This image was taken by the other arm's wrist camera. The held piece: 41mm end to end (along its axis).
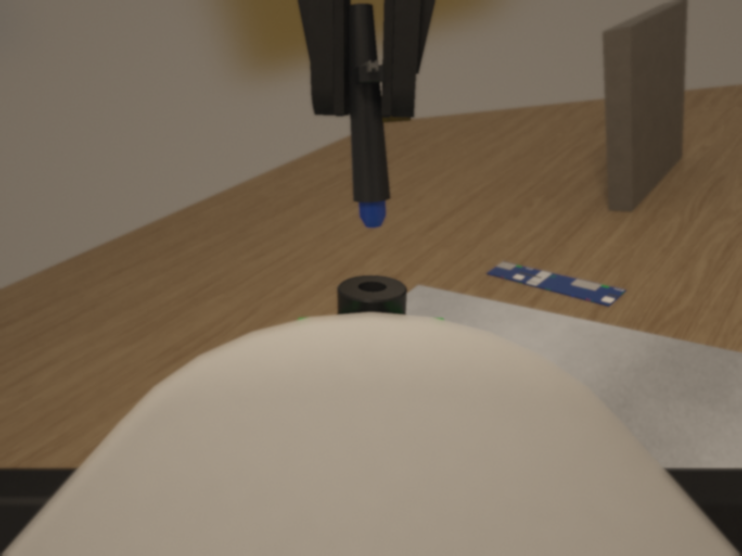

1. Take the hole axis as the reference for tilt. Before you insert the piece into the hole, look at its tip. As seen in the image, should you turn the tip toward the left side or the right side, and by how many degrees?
The left side, 5 degrees
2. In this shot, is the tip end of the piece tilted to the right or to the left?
It's tilted to the right.
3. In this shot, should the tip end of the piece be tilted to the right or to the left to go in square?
It should be tilted to the left.
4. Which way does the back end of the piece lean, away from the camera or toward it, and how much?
Away from the camera, 2 degrees.
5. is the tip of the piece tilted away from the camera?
no
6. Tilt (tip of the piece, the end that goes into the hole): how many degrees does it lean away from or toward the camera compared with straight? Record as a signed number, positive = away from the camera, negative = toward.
-2°
